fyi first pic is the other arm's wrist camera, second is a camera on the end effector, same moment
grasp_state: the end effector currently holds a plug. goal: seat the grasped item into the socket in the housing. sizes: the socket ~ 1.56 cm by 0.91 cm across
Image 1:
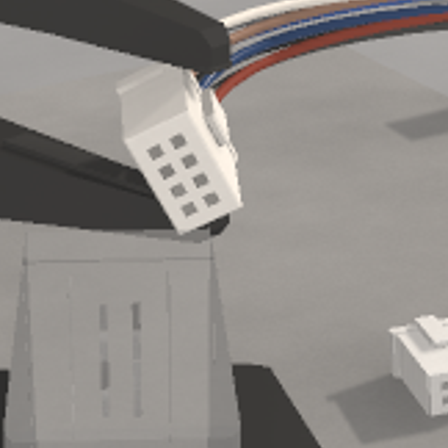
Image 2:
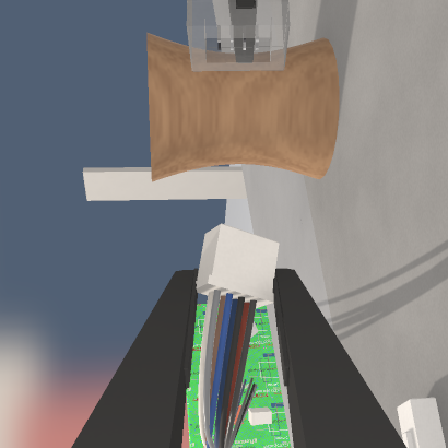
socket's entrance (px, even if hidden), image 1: x=120, y=342
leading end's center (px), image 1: x=183, y=175
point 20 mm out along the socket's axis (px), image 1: x=118, y=257
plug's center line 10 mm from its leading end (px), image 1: x=179, y=135
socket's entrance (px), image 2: x=238, y=50
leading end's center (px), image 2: x=242, y=237
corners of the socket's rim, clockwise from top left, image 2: x=204, y=38, x=272, y=37, x=270, y=62, x=206, y=62
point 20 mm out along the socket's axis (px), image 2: x=239, y=125
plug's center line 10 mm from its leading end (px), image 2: x=235, y=278
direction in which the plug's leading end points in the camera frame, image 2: [0.15, -0.95, 0.29]
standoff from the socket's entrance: 44 mm
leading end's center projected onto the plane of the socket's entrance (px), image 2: x=238, y=71
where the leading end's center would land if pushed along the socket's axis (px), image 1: x=205, y=342

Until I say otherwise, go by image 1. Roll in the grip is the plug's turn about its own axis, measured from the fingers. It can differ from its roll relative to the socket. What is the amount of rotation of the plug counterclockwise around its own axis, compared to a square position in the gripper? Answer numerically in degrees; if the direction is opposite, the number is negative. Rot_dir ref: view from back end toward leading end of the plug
-27.0

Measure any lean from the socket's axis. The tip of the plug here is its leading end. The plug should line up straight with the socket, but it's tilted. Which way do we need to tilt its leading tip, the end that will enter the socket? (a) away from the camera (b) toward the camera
b

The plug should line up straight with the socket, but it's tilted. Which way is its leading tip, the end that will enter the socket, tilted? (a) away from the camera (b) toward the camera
a

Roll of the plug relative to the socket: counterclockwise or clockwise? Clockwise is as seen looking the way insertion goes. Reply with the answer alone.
clockwise

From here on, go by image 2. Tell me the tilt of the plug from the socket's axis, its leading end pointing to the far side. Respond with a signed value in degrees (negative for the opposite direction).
1.0

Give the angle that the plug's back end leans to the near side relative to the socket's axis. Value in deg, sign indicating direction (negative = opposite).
1.0
